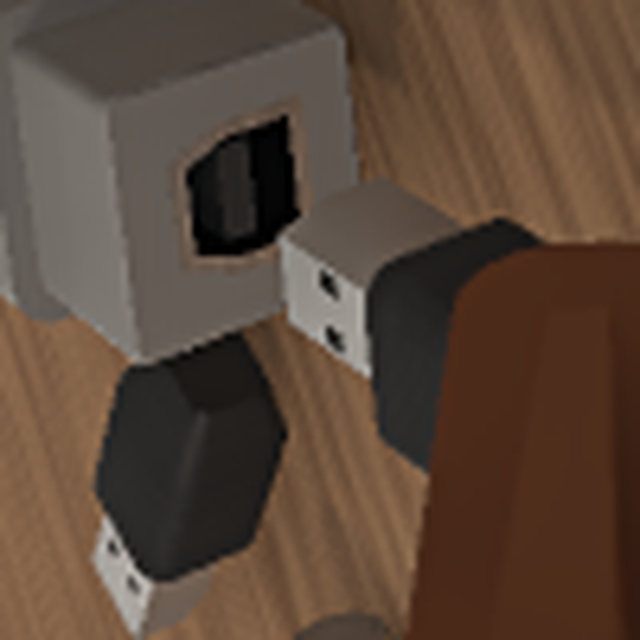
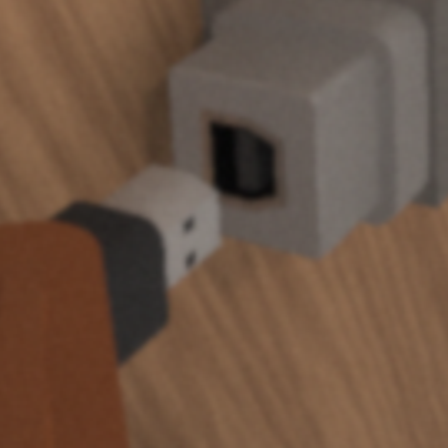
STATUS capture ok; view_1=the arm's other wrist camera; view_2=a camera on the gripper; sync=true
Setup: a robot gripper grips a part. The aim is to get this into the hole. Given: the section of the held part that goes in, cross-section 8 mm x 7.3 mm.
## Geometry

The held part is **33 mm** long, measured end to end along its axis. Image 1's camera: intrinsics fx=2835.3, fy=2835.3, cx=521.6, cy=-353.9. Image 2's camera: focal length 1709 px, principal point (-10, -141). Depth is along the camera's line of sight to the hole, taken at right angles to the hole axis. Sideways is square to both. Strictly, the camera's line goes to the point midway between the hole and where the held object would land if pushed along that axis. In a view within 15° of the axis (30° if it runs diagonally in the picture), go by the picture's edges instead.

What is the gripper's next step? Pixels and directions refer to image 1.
It's lined up and straight, so slide it straight in.
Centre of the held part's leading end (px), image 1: (334, 255)
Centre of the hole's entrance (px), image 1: (242, 193)
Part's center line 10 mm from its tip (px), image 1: (427, 316)
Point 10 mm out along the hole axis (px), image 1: (325, 248)
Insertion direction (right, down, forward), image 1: [-0.57, -0.17, 0.80]
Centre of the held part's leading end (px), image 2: (187, 208)
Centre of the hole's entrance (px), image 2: (243, 163)
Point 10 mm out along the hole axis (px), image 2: (193, 204)
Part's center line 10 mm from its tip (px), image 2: (131, 253)
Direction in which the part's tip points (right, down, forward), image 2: [0.60, -0.26, 0.75]
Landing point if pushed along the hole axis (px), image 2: (243, 163)
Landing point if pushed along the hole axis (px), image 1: (242, 194)
